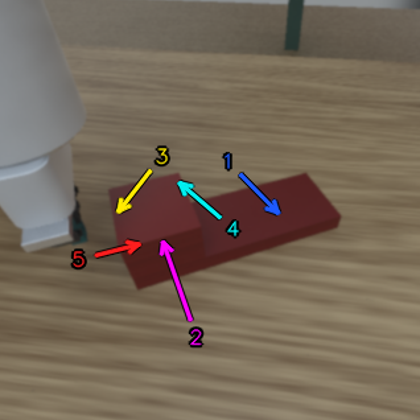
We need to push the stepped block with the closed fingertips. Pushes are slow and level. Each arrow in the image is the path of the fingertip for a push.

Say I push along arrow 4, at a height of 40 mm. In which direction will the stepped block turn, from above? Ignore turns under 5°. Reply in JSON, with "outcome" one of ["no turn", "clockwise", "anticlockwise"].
{"outcome": "no turn"}
